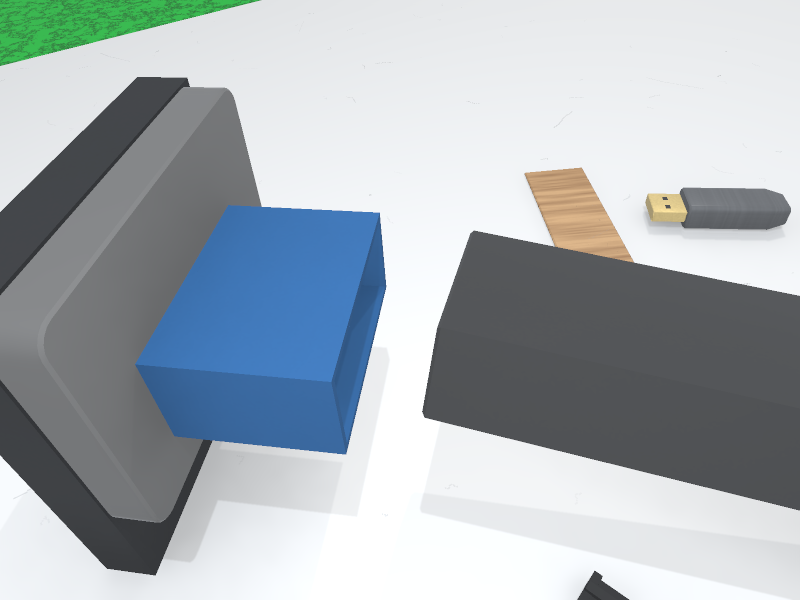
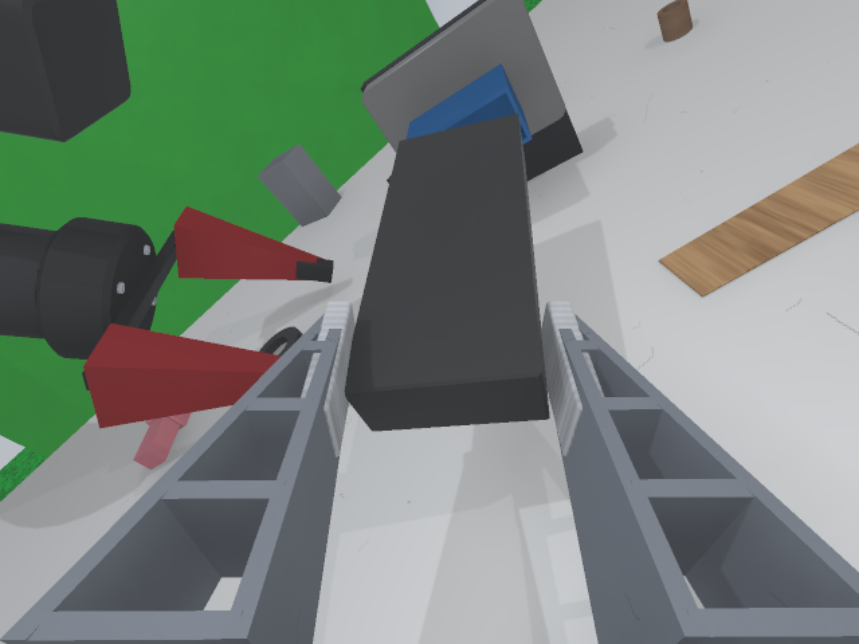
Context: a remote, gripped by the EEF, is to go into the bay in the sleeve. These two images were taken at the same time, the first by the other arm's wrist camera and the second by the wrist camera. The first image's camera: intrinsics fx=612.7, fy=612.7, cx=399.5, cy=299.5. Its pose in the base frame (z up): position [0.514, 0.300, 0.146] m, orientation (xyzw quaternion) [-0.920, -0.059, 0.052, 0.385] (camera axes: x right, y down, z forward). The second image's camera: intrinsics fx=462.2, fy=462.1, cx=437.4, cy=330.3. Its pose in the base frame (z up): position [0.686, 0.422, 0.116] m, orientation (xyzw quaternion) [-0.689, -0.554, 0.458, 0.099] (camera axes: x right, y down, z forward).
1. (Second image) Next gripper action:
Swing the remote's back end 3° to the right and 8° toward the viewer, pivoting on its leading end. Turn it 17° anticlockwise, as seen from its back end. Move the remote 1.7 mm to the right and 4.8 mm away from the viewer. Then push it straight in.
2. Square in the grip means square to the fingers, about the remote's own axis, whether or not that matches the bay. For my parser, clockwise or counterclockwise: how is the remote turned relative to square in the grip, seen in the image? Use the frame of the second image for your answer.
counterclockwise
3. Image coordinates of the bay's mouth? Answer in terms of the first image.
[364, 325]
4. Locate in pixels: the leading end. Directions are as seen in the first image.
[448, 312]
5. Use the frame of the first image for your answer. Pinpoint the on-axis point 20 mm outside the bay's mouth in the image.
[456, 332]
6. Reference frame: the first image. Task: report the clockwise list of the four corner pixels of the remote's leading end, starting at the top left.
[470, 233], [457, 301], [422, 411], [437, 328]
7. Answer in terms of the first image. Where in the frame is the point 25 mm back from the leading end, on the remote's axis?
[570, 339]
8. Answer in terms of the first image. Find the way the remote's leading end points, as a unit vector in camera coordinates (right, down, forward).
[-0.97, -0.21, 0.14]
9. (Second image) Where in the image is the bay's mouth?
[466, 145]
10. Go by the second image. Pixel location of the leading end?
[462, 150]
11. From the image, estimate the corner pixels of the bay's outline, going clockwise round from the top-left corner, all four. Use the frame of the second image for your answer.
[408, 152], [505, 92], [527, 137], [433, 190]
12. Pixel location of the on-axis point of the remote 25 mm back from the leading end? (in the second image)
[460, 187]
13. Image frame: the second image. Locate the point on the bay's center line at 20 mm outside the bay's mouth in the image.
[467, 164]
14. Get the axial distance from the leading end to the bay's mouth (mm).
18.2
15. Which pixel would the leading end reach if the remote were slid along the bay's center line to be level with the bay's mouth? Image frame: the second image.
[462, 133]
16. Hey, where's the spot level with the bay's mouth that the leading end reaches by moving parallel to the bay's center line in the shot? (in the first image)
[362, 306]
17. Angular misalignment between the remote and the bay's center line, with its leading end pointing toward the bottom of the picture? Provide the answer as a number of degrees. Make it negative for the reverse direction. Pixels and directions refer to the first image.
-8
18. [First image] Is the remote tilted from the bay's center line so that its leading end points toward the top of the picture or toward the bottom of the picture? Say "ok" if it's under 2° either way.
Up
